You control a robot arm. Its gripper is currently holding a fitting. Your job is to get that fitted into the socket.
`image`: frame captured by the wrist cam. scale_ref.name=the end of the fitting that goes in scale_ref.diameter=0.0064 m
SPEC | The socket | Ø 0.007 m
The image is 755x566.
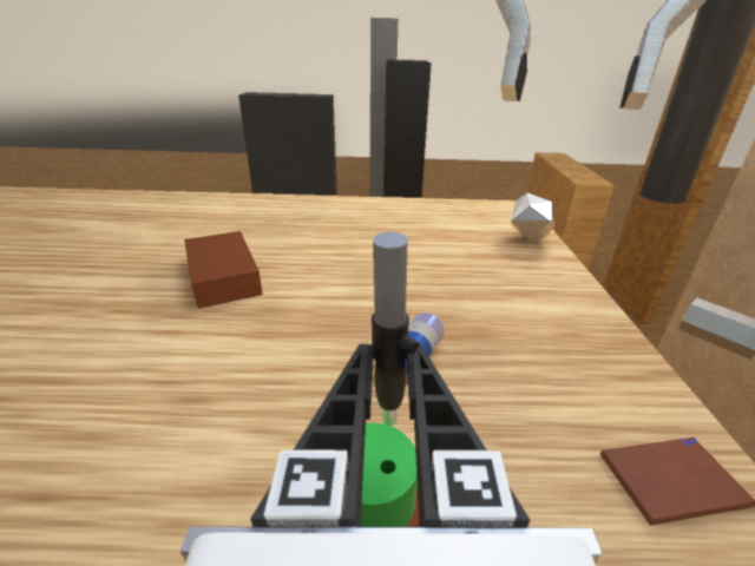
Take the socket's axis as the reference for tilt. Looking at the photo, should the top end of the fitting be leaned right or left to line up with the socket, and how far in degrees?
Right, 2°

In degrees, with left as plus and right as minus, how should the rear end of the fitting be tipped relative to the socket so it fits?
-2°

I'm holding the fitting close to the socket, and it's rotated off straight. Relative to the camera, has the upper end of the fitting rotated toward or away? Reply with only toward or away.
toward

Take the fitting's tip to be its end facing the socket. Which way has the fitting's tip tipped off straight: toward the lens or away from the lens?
Away from the lens, by 3°.

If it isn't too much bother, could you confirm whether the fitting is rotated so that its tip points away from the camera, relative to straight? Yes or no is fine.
Yes
